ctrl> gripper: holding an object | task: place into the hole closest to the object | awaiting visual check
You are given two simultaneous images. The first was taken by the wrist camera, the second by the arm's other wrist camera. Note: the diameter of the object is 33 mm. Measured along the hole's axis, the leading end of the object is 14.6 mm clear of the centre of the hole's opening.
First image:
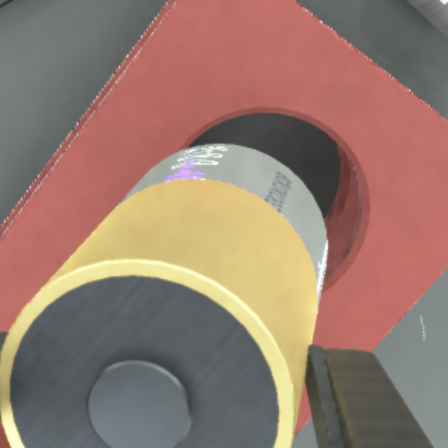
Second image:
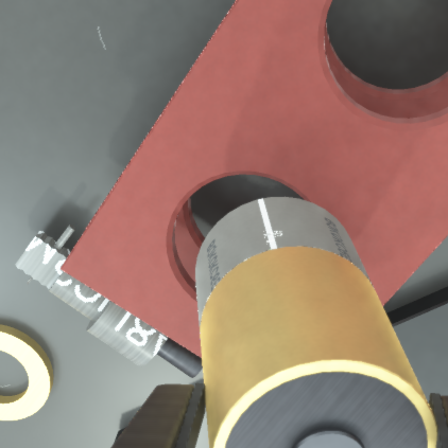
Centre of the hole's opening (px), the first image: (262, 212)
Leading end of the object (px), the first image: (221, 246)
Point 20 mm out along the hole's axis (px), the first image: (271, 247)
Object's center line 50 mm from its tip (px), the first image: (160, 367)
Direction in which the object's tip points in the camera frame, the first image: [0.24, -0.30, 0.92]
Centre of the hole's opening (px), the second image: (247, 249)
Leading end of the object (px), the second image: (276, 272)
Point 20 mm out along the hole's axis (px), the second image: (237, 290)
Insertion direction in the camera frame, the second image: [0.07, -0.50, 0.86]
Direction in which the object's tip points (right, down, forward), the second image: [-0.11, -0.50, 0.86]
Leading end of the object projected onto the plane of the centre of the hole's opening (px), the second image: (280, 242)
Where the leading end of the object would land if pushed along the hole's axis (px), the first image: (218, 221)
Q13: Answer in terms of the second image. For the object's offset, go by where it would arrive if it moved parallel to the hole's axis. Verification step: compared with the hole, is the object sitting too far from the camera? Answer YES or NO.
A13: NO
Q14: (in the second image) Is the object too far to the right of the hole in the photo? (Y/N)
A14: Y
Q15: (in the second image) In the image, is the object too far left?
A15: No
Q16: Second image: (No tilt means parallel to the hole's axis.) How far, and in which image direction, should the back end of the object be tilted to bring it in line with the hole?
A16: 10° to the left
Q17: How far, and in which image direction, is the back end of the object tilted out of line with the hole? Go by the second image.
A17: 10° to the right
